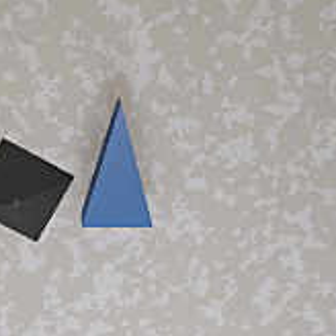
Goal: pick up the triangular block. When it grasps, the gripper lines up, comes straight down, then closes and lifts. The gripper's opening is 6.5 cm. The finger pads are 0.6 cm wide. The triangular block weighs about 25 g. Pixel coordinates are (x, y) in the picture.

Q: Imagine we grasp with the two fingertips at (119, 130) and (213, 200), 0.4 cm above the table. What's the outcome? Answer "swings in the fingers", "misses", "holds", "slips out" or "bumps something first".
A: bumps something first
